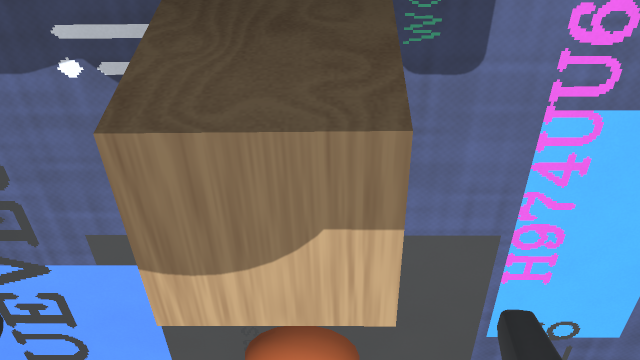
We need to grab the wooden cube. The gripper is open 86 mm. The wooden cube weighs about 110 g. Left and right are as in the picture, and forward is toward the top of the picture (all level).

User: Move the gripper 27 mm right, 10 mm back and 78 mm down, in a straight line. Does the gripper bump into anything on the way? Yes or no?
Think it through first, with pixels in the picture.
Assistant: Path of the gripper's tip: (247, 316) to (378, 108)
Height above the table: 79 mm to 0 mm
After 48 mm, a finger hits the wooden cube at (123, 225).
Answer: Yes
